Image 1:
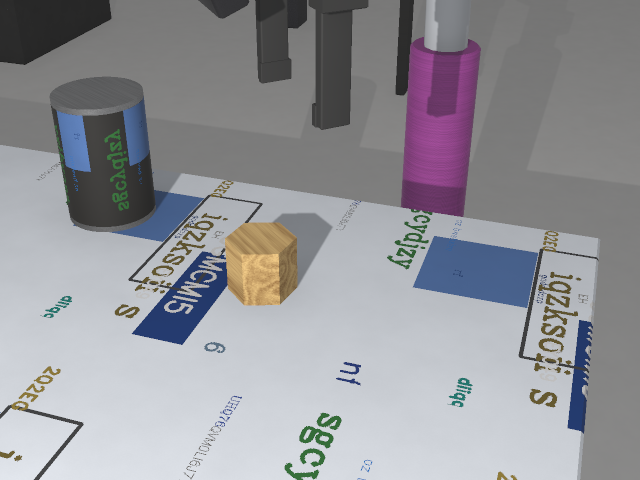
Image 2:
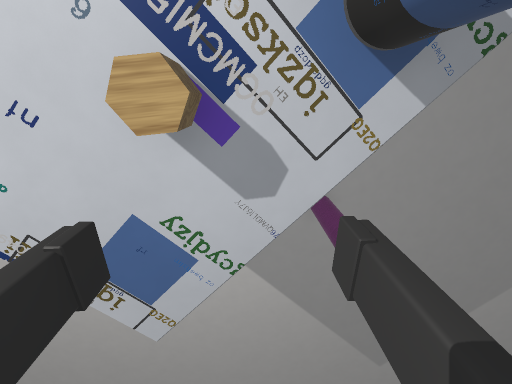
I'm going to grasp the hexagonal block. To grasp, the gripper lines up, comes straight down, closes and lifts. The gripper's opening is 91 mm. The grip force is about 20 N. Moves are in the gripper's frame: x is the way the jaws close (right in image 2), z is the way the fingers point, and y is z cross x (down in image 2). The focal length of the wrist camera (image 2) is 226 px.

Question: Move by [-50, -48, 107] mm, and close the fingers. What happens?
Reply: It's held firmly, and lifts cleanly.
